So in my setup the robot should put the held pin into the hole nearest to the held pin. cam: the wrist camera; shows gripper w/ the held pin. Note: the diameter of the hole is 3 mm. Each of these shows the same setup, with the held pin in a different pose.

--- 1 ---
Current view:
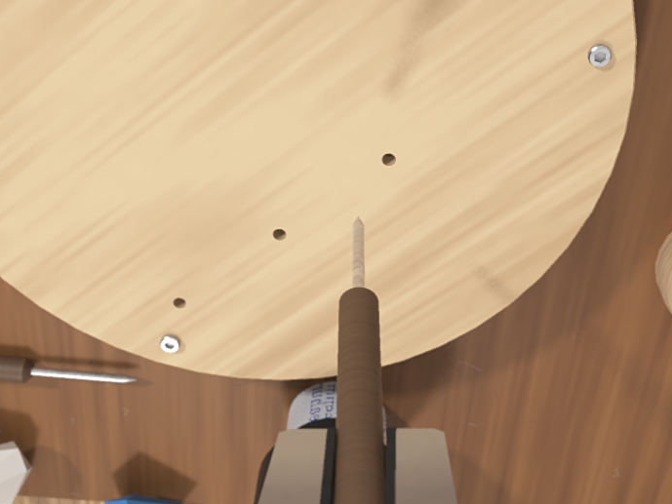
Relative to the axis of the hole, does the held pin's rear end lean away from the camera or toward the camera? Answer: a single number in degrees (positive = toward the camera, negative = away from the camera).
2
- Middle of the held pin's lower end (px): [358, 217]
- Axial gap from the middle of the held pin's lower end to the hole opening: 23 mm

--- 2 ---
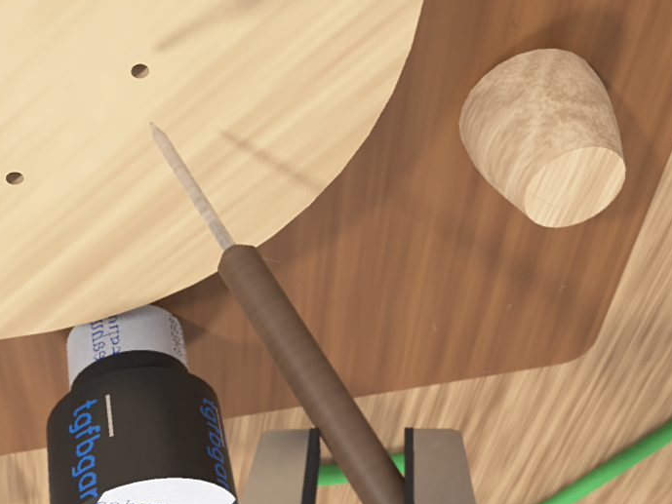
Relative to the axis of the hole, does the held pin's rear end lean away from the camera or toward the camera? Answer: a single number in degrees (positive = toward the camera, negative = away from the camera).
-16
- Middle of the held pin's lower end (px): [150, 122]
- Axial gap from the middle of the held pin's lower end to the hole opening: 11 mm

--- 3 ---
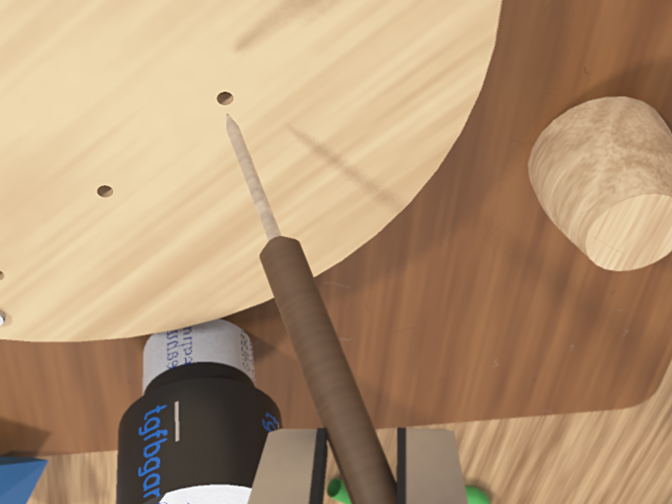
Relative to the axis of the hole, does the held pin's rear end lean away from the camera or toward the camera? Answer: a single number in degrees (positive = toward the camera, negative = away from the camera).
-14
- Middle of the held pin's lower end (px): [227, 114]
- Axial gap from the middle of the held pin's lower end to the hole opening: 10 mm

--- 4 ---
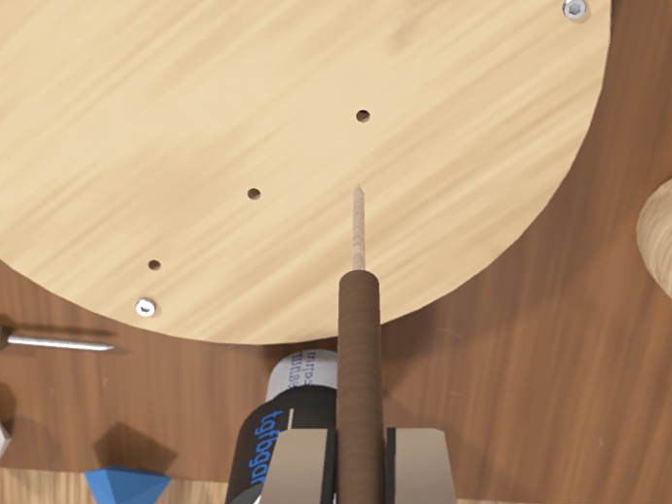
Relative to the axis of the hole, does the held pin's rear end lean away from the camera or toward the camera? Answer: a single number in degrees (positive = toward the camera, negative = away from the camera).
-5
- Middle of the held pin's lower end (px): [358, 184]
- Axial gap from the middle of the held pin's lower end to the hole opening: 26 mm

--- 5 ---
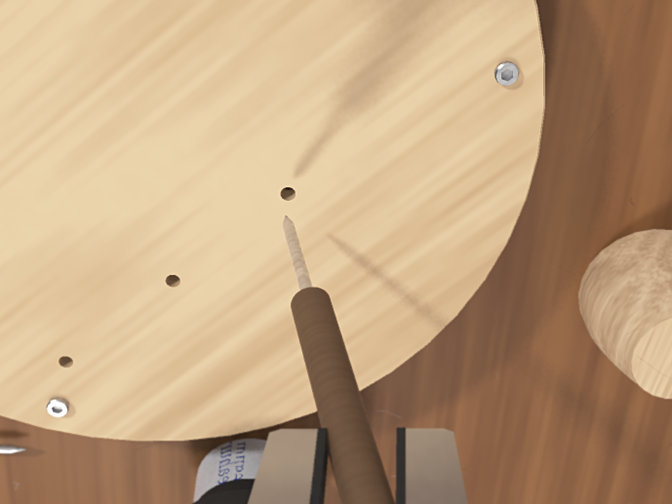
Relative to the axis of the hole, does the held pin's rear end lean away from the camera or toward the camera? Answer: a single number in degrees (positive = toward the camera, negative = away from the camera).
-1
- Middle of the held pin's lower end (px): [285, 216]
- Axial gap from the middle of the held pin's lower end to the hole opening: 7 mm
